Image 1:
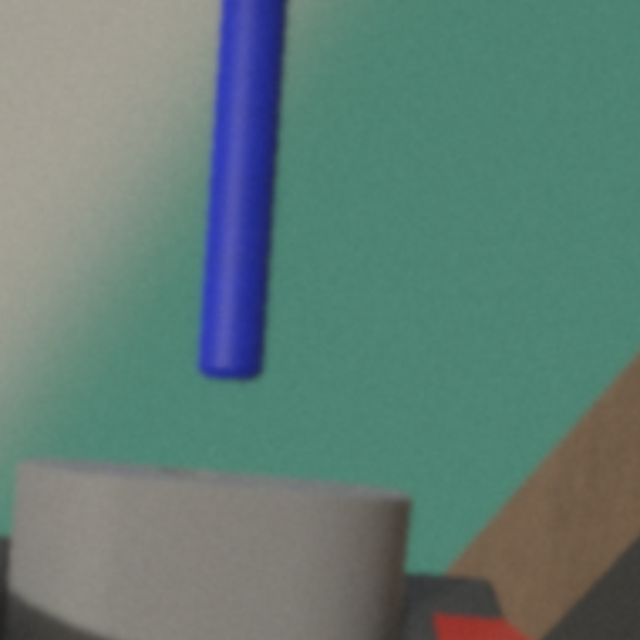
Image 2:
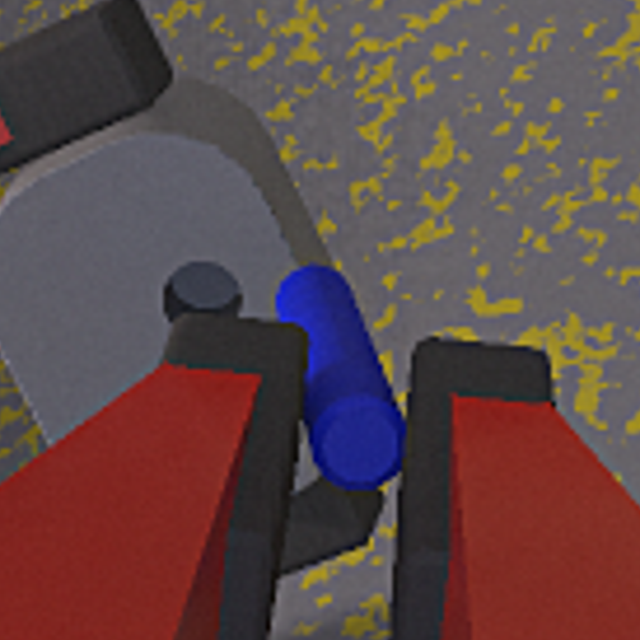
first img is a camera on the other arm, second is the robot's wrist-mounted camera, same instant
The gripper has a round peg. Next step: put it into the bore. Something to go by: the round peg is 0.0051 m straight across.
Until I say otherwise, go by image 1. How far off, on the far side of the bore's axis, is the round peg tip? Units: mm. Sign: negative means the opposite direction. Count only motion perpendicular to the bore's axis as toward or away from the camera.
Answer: 7.4

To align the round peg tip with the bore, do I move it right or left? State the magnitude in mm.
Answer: 1.9 mm left

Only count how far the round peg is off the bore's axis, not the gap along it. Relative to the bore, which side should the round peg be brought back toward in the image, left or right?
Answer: Left

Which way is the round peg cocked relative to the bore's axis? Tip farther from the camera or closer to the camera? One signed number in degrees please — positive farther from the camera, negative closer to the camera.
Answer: -4

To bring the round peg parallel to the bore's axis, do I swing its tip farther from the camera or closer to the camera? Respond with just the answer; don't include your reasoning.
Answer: Farther

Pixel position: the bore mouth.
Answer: (195, 473)

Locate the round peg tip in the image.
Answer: (230, 379)

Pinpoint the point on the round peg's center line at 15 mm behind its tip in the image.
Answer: (243, 178)

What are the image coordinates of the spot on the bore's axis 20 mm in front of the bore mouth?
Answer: (220, 191)

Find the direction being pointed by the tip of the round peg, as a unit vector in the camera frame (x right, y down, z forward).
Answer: [-0.06, 1.00, 0.07]

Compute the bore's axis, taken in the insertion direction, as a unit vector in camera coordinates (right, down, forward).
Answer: [-0.09, 0.99, 0.14]

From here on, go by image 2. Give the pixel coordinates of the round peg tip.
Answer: (314, 301)

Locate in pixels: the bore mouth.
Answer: (202, 300)

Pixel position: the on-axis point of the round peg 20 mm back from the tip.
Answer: (334, 363)

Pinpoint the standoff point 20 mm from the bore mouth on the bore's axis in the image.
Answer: (190, 376)

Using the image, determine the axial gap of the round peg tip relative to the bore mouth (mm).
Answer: 7.0

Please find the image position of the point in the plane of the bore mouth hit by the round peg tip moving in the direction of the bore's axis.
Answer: (313, 277)

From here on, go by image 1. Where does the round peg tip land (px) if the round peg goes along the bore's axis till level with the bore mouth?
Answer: (221, 471)

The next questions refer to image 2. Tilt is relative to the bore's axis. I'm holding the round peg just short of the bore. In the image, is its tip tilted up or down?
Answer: Down

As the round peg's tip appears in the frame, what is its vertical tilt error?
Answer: Tip tilted down
